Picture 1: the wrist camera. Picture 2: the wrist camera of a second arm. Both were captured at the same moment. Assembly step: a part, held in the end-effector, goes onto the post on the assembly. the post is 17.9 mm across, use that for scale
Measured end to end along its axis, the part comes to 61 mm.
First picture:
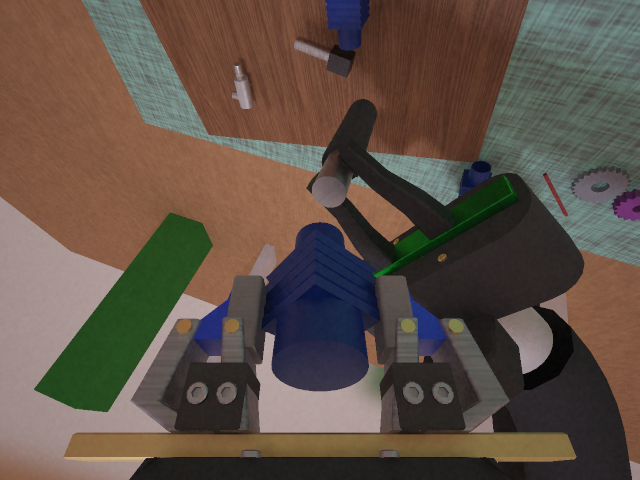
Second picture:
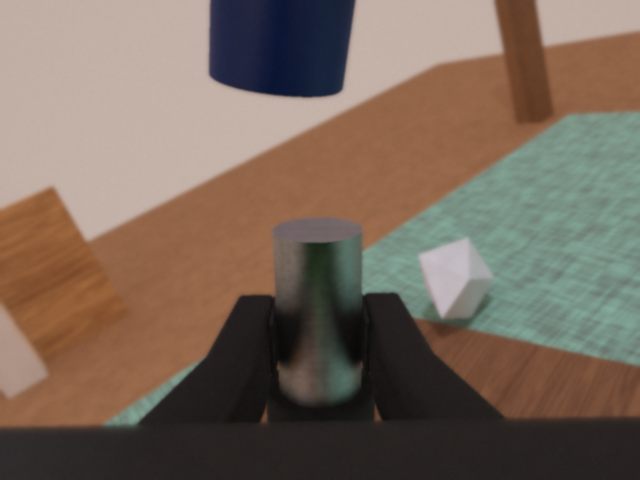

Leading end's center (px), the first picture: (319, 241)
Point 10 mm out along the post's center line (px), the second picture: (316, 178)

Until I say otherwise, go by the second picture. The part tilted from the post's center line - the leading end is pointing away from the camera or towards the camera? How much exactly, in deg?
Away, 11 degrees

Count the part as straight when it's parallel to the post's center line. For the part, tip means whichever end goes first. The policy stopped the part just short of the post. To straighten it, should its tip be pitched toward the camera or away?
Its tip should be pitched toward the camera.
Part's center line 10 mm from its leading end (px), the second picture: (282, 15)
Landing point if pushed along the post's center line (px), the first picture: (332, 209)

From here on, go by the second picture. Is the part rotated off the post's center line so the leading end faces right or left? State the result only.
Left

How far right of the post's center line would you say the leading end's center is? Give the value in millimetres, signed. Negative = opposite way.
-6.6

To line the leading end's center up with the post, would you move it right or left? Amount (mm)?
Right, 6.6 mm
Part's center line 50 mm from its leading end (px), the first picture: (320, 336)
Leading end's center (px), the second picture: (276, 81)
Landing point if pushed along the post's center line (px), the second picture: (283, 241)
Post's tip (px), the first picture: (328, 192)
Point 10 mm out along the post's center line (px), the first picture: (324, 202)

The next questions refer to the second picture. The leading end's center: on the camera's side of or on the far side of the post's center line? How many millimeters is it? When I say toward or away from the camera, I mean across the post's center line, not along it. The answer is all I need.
Camera's side, 7.8 mm

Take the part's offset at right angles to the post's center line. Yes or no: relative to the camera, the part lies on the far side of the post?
No
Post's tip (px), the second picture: (317, 229)
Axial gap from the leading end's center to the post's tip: 27.9 mm

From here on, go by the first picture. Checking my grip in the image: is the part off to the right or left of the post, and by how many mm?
Right, 4.9 mm
